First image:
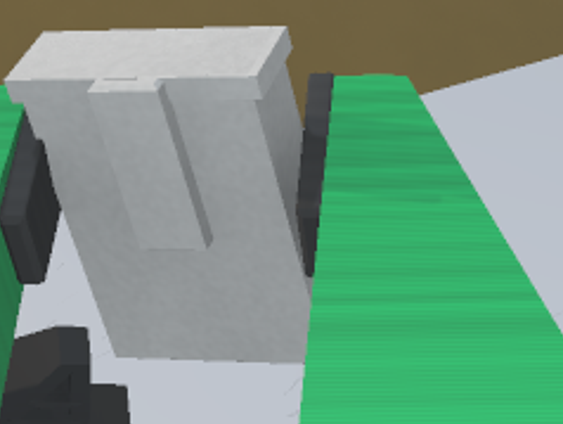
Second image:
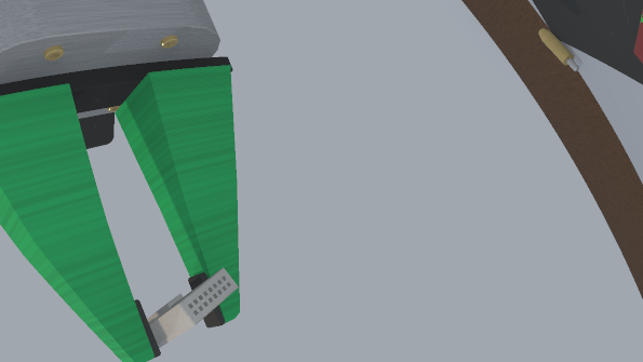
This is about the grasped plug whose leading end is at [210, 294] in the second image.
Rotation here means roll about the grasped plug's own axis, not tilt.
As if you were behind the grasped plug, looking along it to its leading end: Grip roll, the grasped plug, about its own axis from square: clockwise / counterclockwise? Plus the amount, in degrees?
Clockwise, 13°
